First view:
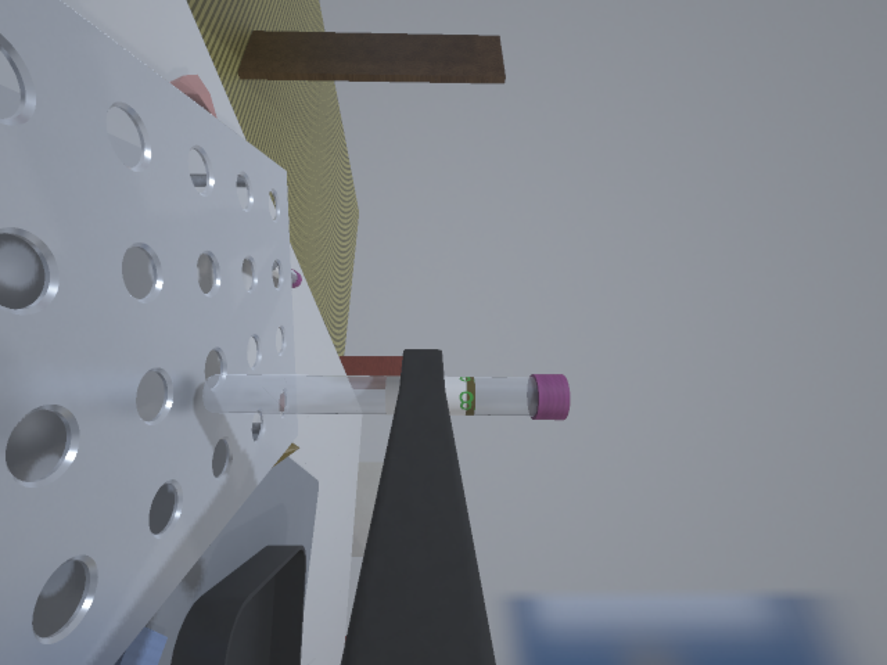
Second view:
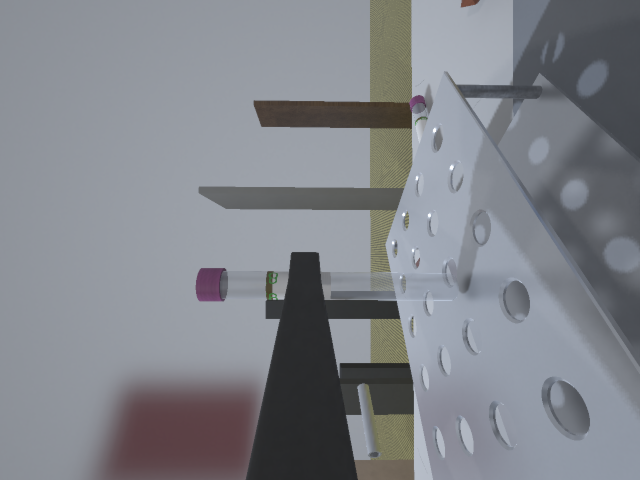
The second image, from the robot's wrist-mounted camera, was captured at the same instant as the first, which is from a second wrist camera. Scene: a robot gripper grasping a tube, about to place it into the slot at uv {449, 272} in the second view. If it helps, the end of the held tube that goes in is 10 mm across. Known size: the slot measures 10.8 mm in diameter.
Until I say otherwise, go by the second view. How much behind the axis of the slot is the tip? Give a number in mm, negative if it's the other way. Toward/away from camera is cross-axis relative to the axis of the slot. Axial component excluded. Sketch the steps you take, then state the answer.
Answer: The second view: tip at (452, 287), slot at (449, 272)
The first view: tip at (211, 393), slot at (216, 369)
Let g be the gap along the axis, d the offset away from the second view's camera, and s the offset downward in the second view
s ≈ 5.6 mm
In the second view it looks -1.0 mm out along the axis: 0.9 g + 0.43 d - 0.01 s = -1.0
In the first view it looks 6.2 mm across the axis (down is positive): -0.95 d - 0.32 s = 6.2
Solving: g = 3.0 mm, d = -8.4 mm
=> -8.4

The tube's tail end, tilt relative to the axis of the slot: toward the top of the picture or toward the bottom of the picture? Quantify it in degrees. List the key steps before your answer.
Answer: Tip at (452, 287)
50 mm back along its center line: (316, 285)
If it were straight, that would be at (316, 286)
The difference has a component of 1.2 px toward the top of the picture
At about 2.78 px/mm, that's 1.2 / 2.78 = 0.4 mm
Its tail end leans asin(0.4 / 50) = 0° that way
=> 0 degrees

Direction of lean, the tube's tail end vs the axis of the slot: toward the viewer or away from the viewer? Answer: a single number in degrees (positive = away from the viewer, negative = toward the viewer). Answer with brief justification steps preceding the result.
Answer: If it were straight, the tube would be seen about 64° from end-on
It's seen about 64° from end-on
Its tail end leans 64 - 64 = 0°
=> 0
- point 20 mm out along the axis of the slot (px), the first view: (288, 369)
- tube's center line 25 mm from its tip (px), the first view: (309, 394)
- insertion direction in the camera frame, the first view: [-1.00, 0.00, -0.02]
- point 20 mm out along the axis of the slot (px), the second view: (399, 272)
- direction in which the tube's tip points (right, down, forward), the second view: [1.00, 0.01, 0.02]
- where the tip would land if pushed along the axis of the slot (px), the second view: (460, 287)
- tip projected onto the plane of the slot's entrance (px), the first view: (199, 393)

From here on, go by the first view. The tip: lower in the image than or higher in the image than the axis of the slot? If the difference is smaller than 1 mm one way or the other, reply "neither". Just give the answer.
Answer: lower

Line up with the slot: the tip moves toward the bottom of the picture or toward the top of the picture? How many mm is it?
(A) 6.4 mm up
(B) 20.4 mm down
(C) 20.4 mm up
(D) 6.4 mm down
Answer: A

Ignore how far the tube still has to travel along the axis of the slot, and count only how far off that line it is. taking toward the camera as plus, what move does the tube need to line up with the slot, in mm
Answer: -7.9 mm

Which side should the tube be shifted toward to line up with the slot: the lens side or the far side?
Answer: the far side
